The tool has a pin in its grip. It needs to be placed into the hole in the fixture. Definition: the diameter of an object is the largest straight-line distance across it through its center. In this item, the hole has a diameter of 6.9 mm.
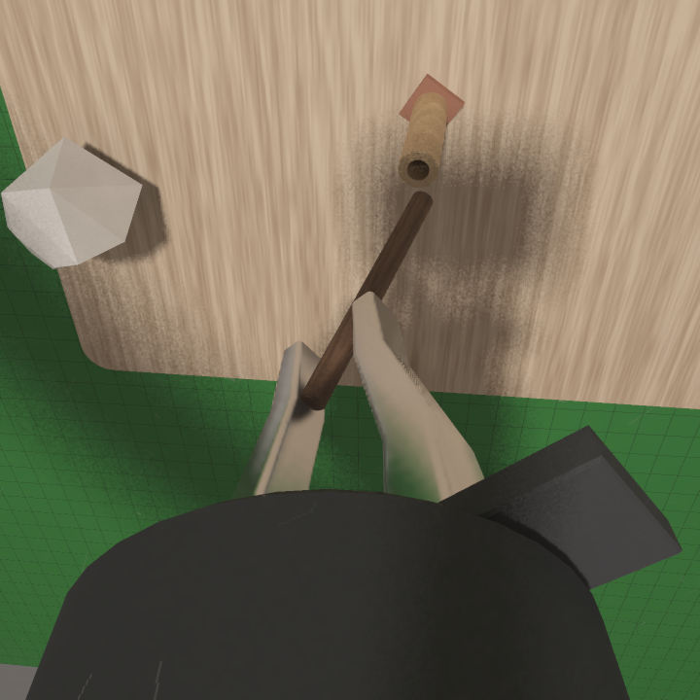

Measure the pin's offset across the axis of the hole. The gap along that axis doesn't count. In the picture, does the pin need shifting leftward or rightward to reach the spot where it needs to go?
It needs shifting leftward.
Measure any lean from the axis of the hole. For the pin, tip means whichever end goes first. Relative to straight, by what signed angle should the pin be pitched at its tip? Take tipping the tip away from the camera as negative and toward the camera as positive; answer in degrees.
-12°
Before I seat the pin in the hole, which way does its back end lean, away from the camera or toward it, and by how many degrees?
Away from the camera, by 12 degrees.
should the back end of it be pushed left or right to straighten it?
right
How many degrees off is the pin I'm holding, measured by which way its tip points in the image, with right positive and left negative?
13°
